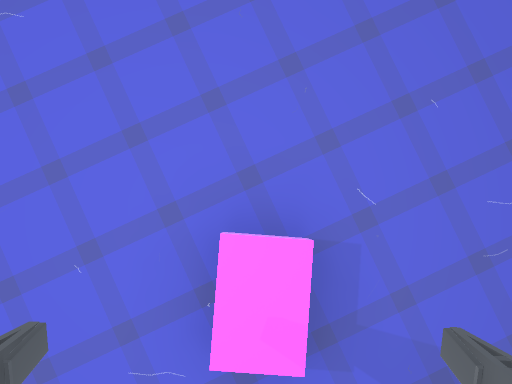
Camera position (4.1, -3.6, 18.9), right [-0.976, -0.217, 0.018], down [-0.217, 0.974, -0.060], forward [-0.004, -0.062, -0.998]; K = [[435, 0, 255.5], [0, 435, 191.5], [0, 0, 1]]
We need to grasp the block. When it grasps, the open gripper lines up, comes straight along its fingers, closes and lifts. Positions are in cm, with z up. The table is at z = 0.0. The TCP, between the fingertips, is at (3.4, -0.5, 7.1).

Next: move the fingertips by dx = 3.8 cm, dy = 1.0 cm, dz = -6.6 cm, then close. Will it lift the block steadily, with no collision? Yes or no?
No
